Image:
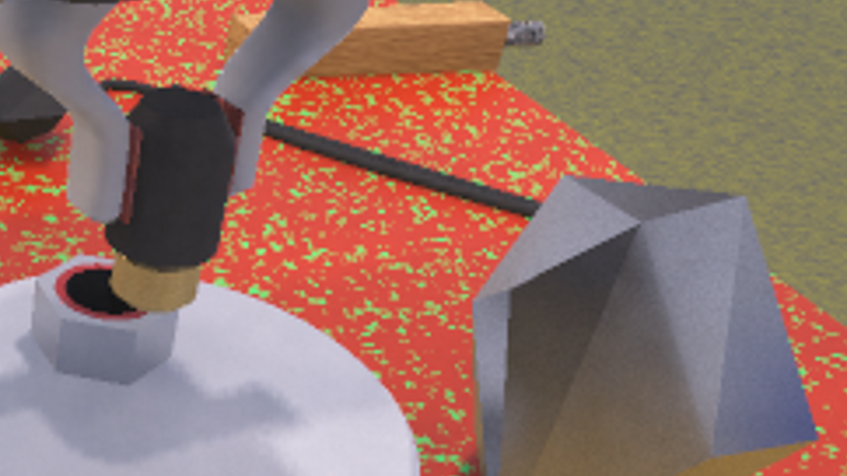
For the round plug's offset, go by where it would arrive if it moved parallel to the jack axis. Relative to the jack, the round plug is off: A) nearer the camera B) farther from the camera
A
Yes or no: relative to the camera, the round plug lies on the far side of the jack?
No
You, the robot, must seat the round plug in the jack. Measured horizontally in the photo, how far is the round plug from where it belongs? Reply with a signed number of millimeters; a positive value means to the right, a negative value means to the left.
+9.4 mm
